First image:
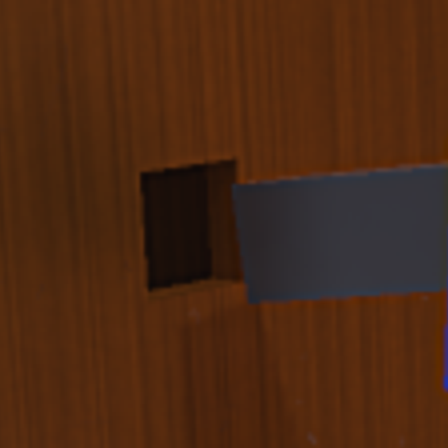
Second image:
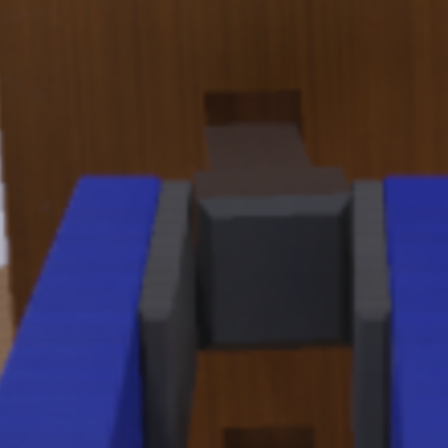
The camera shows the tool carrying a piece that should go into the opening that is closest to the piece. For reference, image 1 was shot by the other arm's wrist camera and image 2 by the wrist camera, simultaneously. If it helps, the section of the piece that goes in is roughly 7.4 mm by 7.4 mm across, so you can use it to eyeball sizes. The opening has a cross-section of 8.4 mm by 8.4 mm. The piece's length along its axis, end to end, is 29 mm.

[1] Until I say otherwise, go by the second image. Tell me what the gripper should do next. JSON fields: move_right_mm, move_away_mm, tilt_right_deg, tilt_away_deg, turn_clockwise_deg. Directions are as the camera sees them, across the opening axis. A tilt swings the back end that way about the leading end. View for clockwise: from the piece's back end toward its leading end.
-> {"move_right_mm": 0.0, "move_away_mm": 0.1, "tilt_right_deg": -5, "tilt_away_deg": 9, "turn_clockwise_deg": -2}
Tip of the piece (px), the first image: [277, 238]
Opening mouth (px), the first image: [193, 229]
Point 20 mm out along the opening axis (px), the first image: [434, 257]
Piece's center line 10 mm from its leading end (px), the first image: [408, 228]
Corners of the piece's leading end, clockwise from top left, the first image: [230, 185], [305, 175], [321, 288], [247, 303]
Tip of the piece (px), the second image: [250, 169]
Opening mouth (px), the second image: [254, 137]
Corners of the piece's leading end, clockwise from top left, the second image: [204, 126], [294, 123], [296, 212], [205, 215]
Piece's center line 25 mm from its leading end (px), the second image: [272, 258]
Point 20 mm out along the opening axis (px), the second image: [241, 235]
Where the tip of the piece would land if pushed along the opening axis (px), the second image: [254, 137]
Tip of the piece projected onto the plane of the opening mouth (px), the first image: [193, 228]
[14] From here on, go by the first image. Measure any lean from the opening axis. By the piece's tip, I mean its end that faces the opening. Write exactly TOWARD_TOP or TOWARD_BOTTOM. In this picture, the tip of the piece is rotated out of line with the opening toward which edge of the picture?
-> TOWARD_BOTTOM
